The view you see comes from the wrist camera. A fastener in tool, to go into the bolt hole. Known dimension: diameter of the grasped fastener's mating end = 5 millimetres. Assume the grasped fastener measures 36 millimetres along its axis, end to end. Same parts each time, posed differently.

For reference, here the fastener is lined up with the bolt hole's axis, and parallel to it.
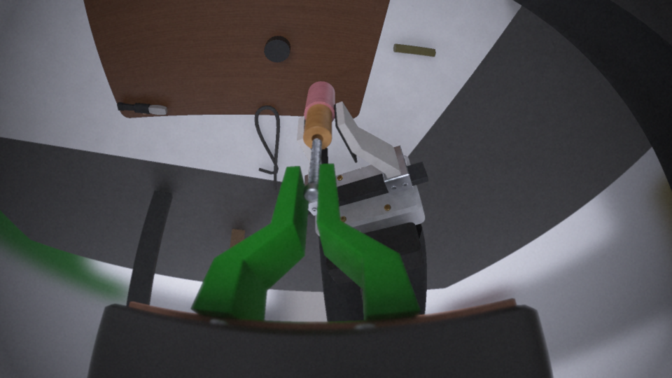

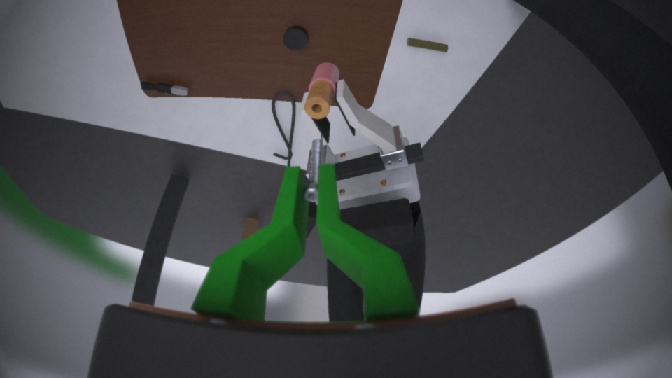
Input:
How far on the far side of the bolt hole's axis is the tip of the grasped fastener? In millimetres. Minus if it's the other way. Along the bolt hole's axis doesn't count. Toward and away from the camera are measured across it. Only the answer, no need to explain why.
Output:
3
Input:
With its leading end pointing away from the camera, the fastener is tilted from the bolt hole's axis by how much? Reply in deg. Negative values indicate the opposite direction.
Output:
2
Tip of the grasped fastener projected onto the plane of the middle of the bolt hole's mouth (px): (323, 114)
